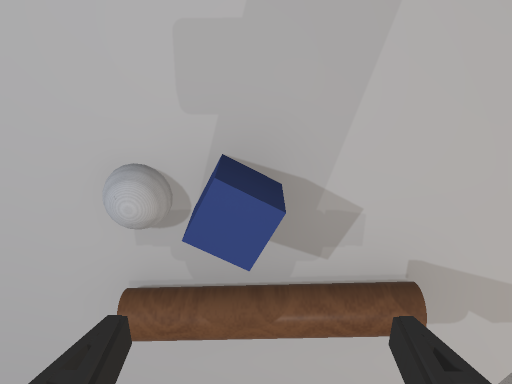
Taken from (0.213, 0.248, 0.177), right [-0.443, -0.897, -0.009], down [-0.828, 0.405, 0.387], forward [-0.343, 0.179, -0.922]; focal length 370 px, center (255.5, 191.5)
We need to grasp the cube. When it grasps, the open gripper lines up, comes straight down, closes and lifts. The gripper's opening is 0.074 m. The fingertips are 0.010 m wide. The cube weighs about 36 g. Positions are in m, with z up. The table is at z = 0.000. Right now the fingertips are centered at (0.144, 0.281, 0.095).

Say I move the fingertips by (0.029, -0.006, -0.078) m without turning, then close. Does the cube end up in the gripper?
No
